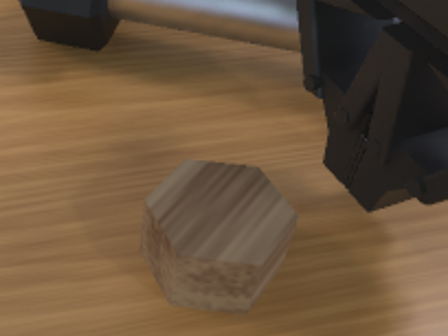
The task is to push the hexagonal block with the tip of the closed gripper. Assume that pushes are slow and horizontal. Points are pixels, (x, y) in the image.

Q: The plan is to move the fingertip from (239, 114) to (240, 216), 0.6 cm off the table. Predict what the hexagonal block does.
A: It slides, and turns clockwise by about 40° (seen from above).
